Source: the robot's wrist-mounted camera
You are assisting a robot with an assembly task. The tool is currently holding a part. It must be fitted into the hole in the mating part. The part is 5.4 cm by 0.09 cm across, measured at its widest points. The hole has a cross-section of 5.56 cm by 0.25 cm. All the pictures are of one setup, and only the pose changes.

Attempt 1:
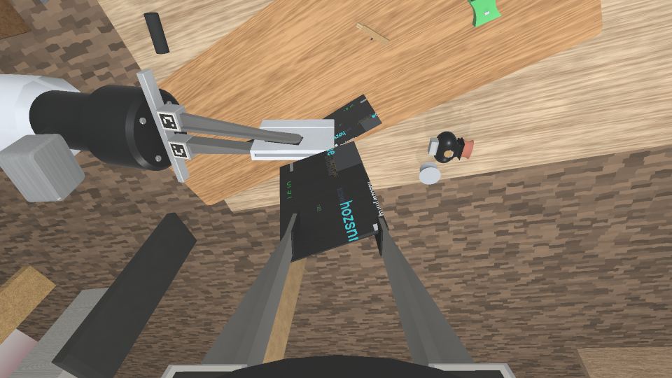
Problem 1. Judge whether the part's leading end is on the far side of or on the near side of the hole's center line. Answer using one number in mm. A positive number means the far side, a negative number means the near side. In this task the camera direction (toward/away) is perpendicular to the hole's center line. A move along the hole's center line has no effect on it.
-13
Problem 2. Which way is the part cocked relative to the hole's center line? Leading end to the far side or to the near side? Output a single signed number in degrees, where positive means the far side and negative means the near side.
2
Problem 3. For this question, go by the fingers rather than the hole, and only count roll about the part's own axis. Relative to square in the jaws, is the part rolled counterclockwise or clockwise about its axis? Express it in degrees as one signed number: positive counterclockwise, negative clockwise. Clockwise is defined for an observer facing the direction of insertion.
17
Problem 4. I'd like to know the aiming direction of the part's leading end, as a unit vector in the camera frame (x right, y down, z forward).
[-0.14, -0.60, 0.79]
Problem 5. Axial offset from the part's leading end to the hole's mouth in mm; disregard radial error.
14 mm

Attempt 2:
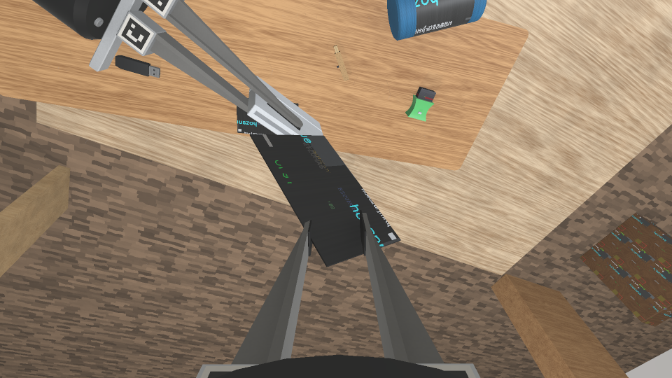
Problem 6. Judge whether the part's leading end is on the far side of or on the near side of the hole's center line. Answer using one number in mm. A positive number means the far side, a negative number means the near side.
-8
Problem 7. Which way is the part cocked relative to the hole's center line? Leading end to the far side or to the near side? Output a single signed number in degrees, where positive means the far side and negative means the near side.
-19
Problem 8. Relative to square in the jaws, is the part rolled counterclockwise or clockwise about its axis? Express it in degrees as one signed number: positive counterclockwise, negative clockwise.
-33
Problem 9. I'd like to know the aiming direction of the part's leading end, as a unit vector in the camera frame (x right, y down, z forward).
[-0.51, -0.74, 0.44]
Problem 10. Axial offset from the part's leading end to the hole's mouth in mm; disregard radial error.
12 mm

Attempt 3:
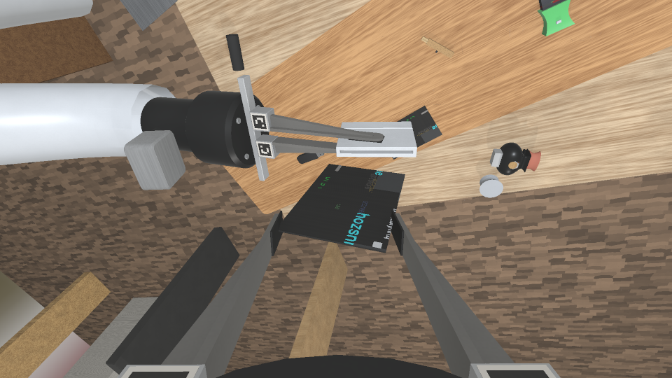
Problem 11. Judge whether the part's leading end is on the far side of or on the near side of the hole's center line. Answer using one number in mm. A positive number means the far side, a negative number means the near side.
-1
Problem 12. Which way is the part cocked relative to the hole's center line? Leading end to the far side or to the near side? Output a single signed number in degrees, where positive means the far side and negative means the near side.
7
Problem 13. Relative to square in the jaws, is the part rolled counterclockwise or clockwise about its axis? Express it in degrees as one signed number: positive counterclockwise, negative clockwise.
-2
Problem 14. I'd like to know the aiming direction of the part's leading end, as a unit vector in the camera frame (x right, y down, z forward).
[0.29, -0.44, 0.85]
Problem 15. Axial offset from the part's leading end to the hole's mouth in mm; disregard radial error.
28 mm

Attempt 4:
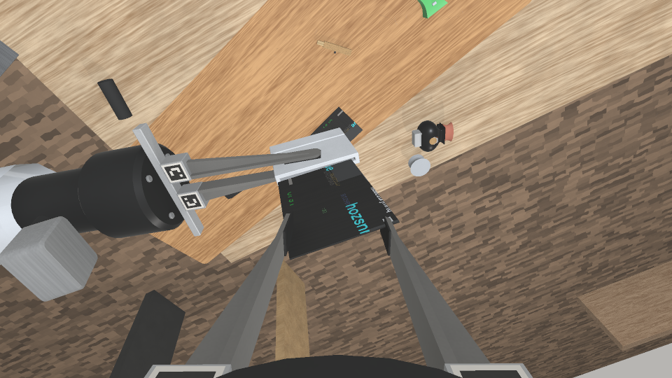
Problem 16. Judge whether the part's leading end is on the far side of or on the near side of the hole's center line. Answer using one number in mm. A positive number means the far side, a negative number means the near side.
-2
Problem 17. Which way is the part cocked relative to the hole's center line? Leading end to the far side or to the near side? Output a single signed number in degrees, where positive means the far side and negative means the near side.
6
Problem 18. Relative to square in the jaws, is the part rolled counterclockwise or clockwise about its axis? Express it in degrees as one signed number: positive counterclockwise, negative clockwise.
13
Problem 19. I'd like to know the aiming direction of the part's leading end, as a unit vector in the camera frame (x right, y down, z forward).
[-0.22, -0.43, 0.88]
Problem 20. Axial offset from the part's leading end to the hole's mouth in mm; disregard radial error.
3 mm

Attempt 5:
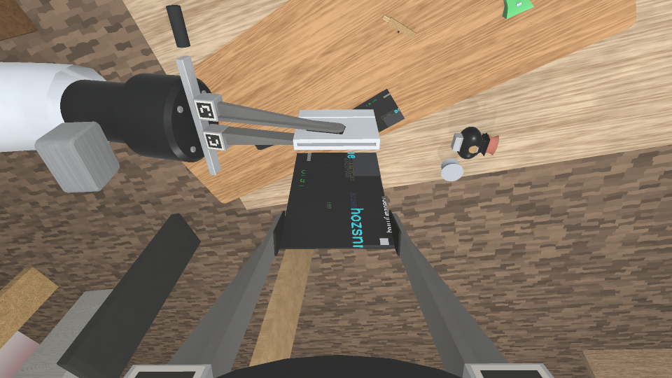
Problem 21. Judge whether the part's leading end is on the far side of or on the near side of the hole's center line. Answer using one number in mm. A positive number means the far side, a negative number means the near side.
0
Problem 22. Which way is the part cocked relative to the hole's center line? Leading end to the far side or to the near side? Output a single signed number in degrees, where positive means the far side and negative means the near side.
0
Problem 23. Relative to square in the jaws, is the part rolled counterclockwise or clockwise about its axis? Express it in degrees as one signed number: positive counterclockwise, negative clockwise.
0
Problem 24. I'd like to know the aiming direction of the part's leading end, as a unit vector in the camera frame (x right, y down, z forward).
[0.00, -0.61, 0.79]
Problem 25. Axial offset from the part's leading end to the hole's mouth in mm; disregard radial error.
11 mm

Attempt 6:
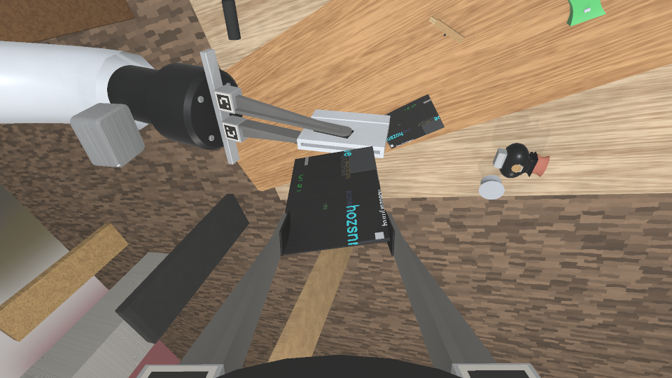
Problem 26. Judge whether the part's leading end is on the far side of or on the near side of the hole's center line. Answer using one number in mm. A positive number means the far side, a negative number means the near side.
1
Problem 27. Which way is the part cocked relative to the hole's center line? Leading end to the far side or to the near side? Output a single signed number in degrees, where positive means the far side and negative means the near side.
4
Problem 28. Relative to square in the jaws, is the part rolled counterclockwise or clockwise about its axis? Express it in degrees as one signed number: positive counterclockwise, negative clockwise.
11
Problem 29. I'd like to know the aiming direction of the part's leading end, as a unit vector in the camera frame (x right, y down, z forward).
[0.00, -0.61, 0.79]
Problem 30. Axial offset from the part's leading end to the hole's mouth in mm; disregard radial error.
6 mm

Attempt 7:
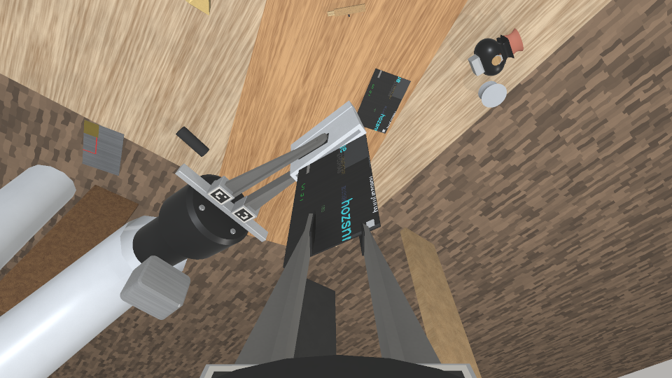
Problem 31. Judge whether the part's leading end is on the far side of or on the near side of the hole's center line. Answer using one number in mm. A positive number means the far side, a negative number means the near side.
-3
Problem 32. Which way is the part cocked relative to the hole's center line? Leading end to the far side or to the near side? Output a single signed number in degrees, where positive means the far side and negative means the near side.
-4
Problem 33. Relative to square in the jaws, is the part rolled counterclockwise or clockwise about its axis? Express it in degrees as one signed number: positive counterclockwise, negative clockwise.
32
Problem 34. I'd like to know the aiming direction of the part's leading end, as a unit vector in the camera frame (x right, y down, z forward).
[0.00, -0.61, 0.79]
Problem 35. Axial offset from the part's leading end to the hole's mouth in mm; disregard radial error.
4 mm

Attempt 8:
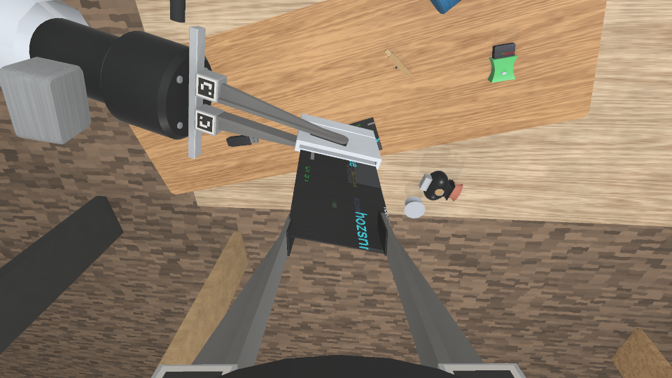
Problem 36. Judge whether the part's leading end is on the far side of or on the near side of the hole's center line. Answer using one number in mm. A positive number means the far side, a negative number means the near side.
1
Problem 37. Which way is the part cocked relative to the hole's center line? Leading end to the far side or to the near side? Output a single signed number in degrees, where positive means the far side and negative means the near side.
0
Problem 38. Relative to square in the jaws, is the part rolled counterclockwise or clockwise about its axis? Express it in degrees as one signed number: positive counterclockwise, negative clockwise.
-15
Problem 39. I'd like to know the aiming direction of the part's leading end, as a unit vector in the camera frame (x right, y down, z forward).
[-0.02, -0.55, 0.83]
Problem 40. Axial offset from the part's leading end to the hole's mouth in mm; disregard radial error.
4 mm
